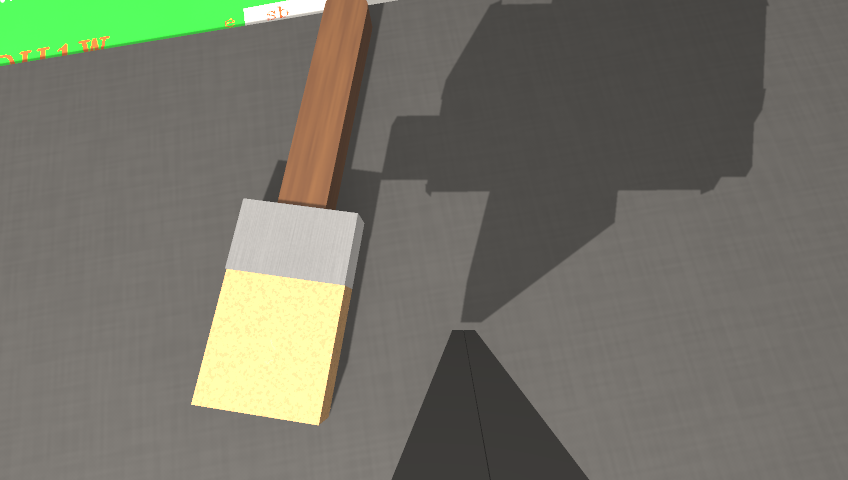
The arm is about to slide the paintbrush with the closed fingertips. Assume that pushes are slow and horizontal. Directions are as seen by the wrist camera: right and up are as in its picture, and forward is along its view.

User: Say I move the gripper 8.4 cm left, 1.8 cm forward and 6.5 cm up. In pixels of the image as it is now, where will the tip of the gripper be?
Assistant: (242, 158)

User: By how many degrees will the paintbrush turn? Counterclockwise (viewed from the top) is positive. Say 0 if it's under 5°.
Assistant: 0

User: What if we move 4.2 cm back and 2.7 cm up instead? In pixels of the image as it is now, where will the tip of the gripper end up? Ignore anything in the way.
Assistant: (481, 271)

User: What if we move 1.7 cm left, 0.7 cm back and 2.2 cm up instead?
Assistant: (413, 275)

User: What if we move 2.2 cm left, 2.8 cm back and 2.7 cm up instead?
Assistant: (392, 266)

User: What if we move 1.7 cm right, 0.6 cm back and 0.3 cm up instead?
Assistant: (518, 334)
